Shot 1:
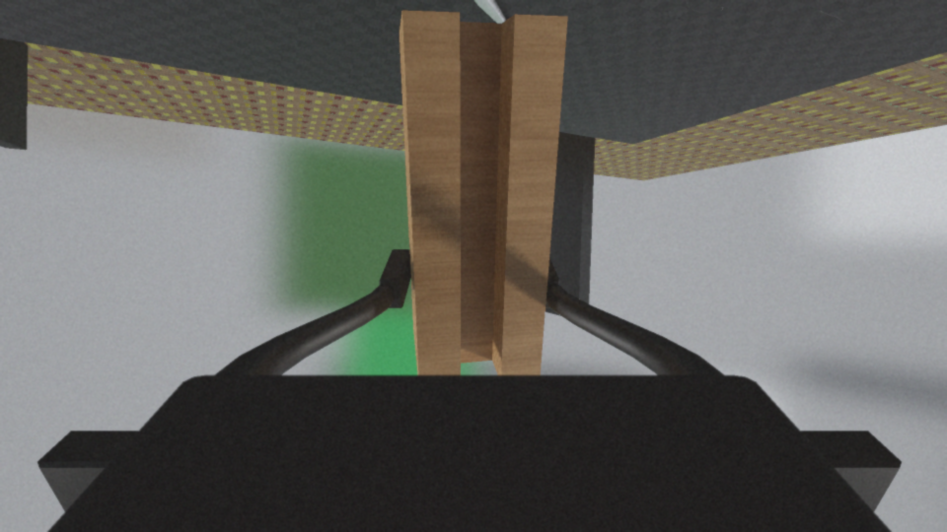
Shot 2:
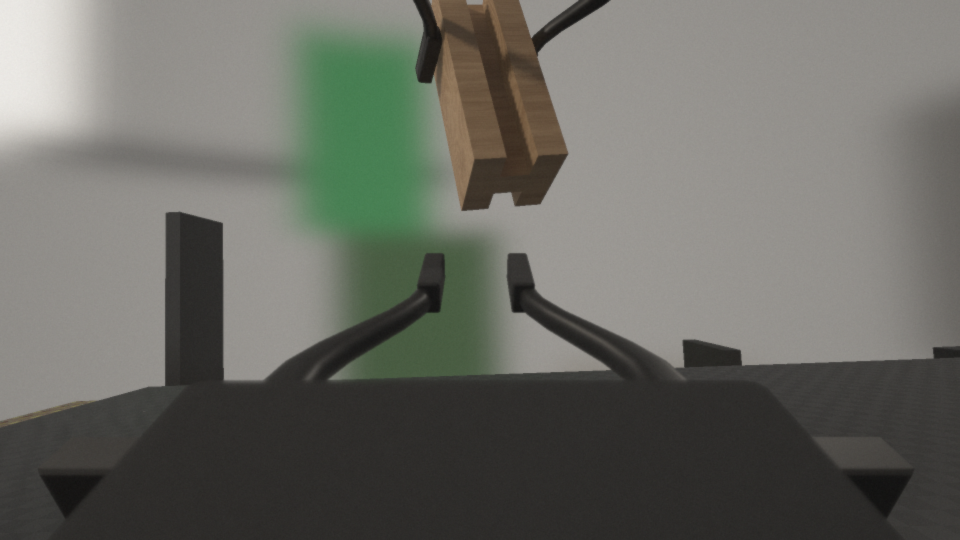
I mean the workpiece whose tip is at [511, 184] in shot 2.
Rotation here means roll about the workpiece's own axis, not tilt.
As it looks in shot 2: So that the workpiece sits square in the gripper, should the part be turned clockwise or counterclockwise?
Clockwise

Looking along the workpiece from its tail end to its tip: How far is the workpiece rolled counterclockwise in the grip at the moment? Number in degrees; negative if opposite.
-10

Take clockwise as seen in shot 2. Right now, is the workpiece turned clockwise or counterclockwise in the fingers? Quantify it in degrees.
Counterclockwise, 10°

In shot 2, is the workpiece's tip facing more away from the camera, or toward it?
Toward

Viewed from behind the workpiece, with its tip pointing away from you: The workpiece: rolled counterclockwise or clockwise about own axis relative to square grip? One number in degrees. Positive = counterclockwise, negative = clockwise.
-10
